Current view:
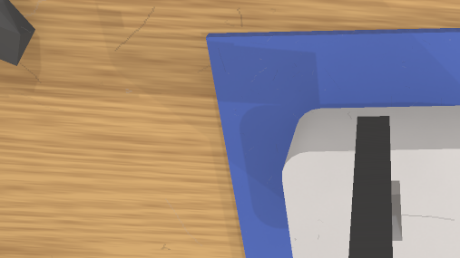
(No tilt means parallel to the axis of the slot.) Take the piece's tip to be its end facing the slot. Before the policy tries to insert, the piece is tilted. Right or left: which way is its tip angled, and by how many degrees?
Left, 2 degrees
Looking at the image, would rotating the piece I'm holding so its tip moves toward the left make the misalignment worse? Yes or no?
Yes
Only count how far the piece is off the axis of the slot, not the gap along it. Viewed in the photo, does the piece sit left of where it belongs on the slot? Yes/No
Yes
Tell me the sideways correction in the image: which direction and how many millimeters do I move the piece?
Right, 3.3 mm
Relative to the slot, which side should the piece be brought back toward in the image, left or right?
Right
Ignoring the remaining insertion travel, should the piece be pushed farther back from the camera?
Yes.
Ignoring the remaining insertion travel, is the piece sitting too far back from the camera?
No.
